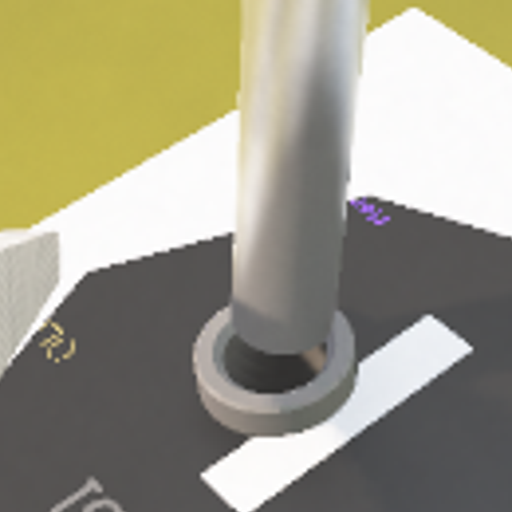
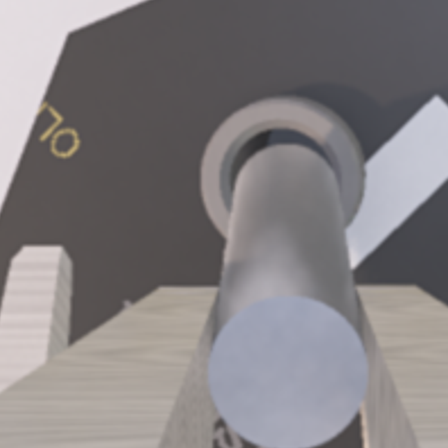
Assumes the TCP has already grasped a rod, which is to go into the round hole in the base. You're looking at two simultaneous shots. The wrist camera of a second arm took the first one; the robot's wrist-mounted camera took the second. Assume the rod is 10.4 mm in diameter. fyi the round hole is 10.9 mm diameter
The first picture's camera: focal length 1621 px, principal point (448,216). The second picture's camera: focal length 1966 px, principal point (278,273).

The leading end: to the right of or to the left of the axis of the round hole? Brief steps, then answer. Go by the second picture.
Leading end at (286,196), round hole at (280,181)
Gap along the axis ≈ 5.9 mm
Pushed straight in, it lands at (295,188)
Its miss has a component of 14.7 px to the right
Scale that way ≈ 9.68 px/mm
Offset = 14.7 / 9.68 = 1.5 mm
Answer: Right
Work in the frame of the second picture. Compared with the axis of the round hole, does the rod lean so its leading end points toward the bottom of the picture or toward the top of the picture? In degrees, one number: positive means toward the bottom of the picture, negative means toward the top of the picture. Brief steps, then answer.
Leading end at (286,196)
50 mm back along its center line: (287,308)
If it were straight, that would be at (190,286)
The difference has a component of 20.8 px toward the bottom of the picture
At about 13.18 px/mm, that's 20.8 / 13.18 = 1.6 mm
Its back end leans asin(1.6 / 50) = 2° that way, so its leading end points toward the top of the picture
Answer: -2
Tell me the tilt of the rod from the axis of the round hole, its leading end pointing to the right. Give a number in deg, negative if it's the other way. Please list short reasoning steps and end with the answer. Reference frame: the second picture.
Leading end at (286,196)
50 mm back along its center line: (287,308)
If it were straight, that would be at (190,286)
The difference has a component of 95.5 px to the right
At about 13.24 px/mm, that's 95.5 / 13.24 = 7.2 mm
Its back end leans asin(7.2 / 50) = 8° that way, so its leading end points to the left
Answer: -8
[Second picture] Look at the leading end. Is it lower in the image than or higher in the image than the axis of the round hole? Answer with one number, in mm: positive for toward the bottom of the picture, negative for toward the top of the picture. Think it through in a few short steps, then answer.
Leading end at (286,196), round hole at (280,181)
Gap along the axis ≈ 5.9 mm
Pushed straight in, it lands at (295,188)
Its miss has a component of 6.8 px toward the bottom of the picture
Scale that way ≈ 9.7 px/mm
Offset = 6.8 / 9.7 = 0.7 mm
Answer: 0.7
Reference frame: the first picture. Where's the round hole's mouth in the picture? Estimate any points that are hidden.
(274,347)
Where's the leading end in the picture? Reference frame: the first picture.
(282,314)
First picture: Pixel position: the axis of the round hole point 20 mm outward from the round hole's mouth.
(253,207)
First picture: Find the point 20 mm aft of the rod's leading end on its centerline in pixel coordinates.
(293,173)
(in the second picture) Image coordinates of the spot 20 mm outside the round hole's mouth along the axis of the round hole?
(248,208)
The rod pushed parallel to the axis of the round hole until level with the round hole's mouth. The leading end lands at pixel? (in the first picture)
(288,352)
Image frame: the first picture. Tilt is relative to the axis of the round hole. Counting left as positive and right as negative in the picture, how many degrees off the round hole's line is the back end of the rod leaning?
-8°
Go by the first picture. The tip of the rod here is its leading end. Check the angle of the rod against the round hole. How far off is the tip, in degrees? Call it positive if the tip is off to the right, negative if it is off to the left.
-8°
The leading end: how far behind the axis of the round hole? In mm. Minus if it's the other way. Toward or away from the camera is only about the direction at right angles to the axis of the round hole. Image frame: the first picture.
-1.0
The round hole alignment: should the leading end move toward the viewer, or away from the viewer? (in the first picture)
Away
